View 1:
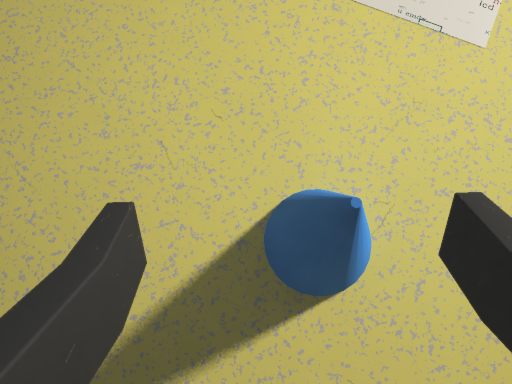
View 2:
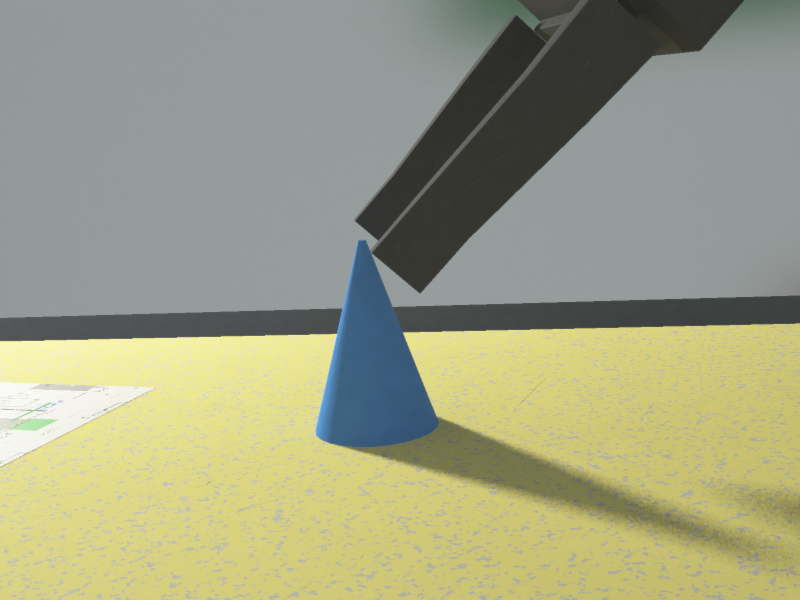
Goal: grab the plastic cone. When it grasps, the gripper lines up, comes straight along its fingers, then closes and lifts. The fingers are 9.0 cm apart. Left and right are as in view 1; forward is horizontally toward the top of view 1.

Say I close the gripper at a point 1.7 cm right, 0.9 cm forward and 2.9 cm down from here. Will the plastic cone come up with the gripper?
Yes.
